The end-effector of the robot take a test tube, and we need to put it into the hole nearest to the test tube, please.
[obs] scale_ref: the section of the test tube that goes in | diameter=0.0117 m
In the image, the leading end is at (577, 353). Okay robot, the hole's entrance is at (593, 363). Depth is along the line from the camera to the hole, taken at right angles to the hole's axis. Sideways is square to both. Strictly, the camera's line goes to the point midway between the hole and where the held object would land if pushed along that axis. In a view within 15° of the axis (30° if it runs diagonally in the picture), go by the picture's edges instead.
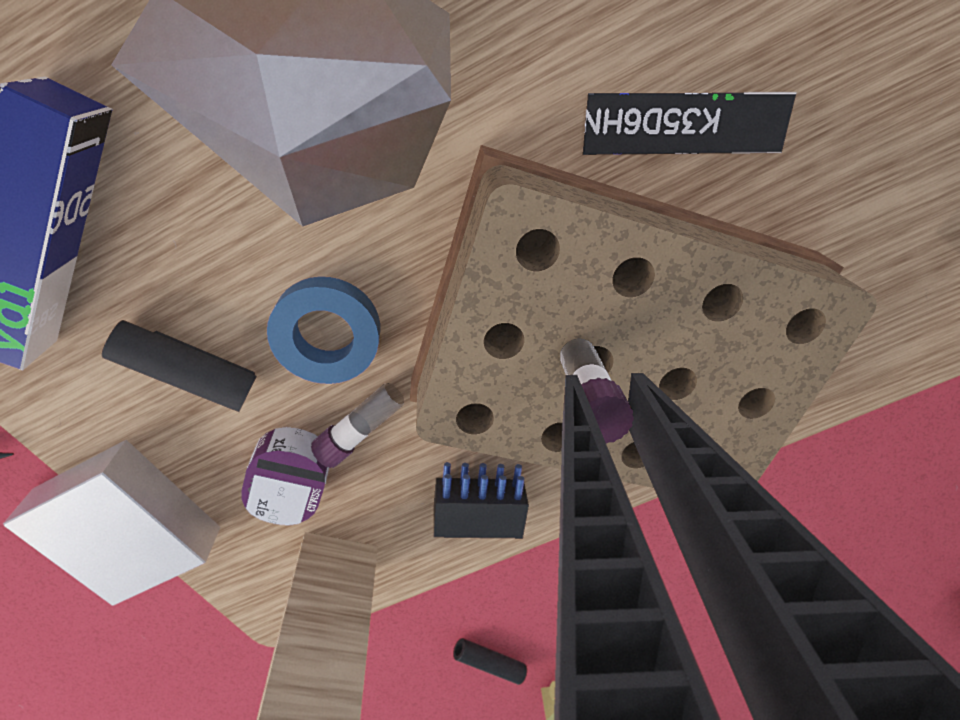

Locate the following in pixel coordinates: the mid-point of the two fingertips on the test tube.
(601, 398)
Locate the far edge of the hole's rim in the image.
(600, 378)
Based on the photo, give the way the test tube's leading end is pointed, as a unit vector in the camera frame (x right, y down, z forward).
[-0.03, -0.42, 0.91]
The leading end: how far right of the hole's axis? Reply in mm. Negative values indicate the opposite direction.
-3.7
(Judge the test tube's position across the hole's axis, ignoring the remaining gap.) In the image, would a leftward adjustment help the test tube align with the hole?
No
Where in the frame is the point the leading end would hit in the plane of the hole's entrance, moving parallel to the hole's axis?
(576, 352)
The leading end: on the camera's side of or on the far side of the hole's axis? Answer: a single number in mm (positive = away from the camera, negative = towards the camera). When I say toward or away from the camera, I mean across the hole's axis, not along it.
-6.5
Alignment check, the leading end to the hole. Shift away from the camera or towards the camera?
Away
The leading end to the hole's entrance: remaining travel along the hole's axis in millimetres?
0.6 mm
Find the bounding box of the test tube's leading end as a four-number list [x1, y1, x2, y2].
[561, 339, 593, 368]
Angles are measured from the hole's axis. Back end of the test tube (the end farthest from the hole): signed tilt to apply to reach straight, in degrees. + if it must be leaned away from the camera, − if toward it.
5.8°
